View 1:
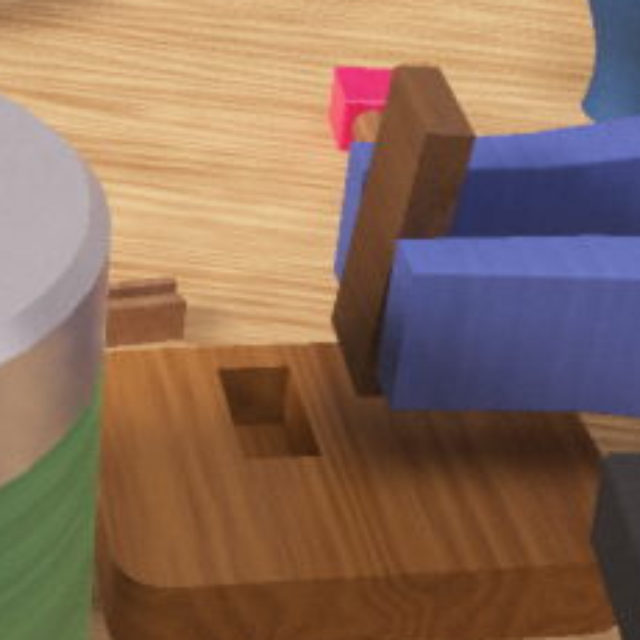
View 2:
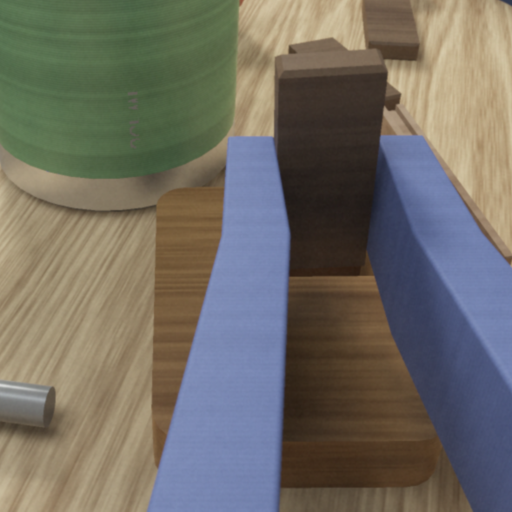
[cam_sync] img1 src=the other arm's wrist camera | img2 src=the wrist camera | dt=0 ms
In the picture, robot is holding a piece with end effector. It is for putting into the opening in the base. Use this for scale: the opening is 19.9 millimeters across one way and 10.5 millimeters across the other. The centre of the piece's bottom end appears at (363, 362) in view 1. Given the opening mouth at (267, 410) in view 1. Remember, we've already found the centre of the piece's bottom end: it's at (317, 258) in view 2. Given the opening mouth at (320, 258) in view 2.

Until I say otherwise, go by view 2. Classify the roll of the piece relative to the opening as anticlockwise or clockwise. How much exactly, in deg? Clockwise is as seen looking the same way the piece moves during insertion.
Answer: 1° clockwise

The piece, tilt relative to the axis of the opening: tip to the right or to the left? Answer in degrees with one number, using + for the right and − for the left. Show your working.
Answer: Tip at (317, 258)
30 mm back along its center line: (326, 121)
If it were straight, that would be at (335, 113)
The difference has a component of 8.2 px to the left
At about 6.56 px/mm, that's 8.2 / 6.56 = 1.2 mm
Its rear end leans asin(1.2 / 30) = 2° that way, so its tip points to the right
Final answer: 2

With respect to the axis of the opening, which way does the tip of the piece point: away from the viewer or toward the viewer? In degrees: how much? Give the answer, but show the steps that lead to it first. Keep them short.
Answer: If it were straight, the piece would be seen about 50° from end-on
It's seen about 45° from end-on
Its rear end leans 50 - 45 = 5° toward the viewer, so its tip points away from the viewer
Final answer: 5° away

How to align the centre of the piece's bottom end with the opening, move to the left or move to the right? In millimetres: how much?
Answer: 0.5 mm right

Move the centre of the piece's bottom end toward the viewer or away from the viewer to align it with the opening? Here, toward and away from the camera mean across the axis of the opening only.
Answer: away

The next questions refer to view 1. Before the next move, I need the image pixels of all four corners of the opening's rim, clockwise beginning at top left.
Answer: (216, 368), (289, 366), (322, 455), (243, 459)

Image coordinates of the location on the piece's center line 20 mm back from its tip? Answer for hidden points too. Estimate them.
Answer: (396, 238)

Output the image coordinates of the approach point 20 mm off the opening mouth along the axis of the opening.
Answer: (281, 287)

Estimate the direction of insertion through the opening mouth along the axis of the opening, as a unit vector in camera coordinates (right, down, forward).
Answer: [-0.06, 0.86, 0.50]

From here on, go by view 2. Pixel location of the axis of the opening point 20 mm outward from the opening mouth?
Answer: (330, 175)

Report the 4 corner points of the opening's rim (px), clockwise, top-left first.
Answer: (267, 242), (365, 241), (376, 276), (272, 276)

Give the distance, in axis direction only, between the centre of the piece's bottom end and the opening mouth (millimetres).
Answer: 9.9

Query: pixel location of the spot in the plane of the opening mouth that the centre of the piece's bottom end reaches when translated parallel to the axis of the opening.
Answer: (312, 298)

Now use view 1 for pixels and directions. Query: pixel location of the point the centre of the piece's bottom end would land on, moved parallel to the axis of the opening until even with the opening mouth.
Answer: (355, 421)

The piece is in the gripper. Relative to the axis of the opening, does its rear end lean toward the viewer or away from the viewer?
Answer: toward

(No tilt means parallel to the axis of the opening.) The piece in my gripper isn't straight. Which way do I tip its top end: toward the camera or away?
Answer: Away from the camera.

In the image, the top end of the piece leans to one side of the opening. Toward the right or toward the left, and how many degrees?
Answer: Toward the right, 5°

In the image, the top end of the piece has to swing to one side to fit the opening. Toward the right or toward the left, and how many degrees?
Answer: Toward the left, 5°
